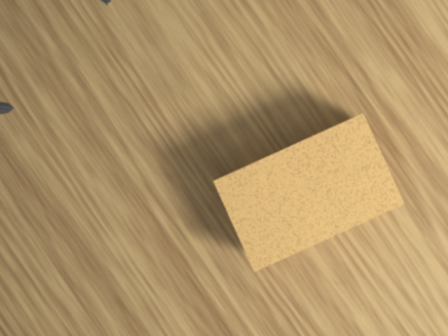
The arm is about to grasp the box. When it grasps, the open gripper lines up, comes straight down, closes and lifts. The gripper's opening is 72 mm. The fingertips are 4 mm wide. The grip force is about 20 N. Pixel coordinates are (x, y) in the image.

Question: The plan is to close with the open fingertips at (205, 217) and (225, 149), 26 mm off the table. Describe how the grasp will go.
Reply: A finger catches its edge, and pushes it aside.
